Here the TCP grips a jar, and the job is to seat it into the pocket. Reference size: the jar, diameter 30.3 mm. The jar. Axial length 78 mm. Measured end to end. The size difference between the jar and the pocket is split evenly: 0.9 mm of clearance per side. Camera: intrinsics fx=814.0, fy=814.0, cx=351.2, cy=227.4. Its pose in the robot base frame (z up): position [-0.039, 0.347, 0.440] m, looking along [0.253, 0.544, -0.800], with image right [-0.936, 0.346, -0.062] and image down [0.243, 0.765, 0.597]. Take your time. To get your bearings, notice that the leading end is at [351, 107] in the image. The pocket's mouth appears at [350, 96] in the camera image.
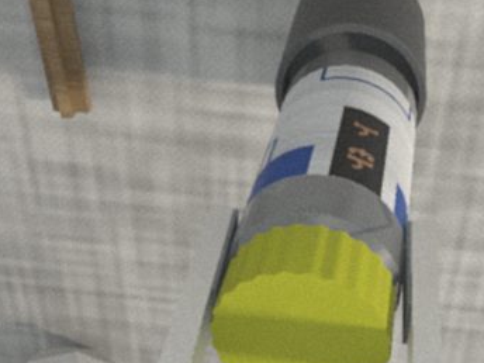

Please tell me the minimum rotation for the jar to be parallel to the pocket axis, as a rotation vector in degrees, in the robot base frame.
[-1, -2, 0]

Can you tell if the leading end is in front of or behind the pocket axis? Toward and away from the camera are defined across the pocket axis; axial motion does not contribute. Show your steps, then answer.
Leading end at [351, 107], pocket at [350, 96]
Gap along the axis ≈ 2.0 mm
Pushed straight in, it lands at [352, 103]
Its miss has a component of 6.4 px away from the viewer
Scale that way ≈ 3.81 px/mm
Offset = 6.4 / 3.81 = 1.7 mm
Final answer: Behind

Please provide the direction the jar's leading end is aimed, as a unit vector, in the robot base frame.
[-0.04, 0.02, -1.00]

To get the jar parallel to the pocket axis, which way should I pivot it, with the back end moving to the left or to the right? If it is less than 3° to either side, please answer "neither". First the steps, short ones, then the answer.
Leading end at [351, 107]
50 mm back along its center line: [323, 236]
If it were straight, that would be at [334, 237]
The difference has a component of 11.6 px to the left
At about 5.44 px/mm, that's 11.6 / 5.44 = 2.1 mm
Its back end leans asin(2.1 / 50) = 2° that way, so its leading end points to the right
Final answer: neither

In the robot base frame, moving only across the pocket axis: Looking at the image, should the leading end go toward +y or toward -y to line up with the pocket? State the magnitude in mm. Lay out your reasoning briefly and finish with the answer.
Move to the right ≈ -0.6 mm, along [-0.89, 0.45, 0.00]
Move away from the viewer ≈ -1.7 mm, along [0.45, 0.89, 0.00]
y: -0.6 × 0.45 + -1.7 × 0.89 = -1.8 mm
Final answer: 1.8 mm -y

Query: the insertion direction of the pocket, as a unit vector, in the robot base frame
[0.00, 0.00, -1.00]
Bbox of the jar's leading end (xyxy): [295, 55, 407, 155]
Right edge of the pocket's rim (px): [418, 105]
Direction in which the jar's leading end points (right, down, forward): [0.10, -0.59, 0.80]
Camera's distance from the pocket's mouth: 19.3 cm
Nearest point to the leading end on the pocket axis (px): [349, 100]
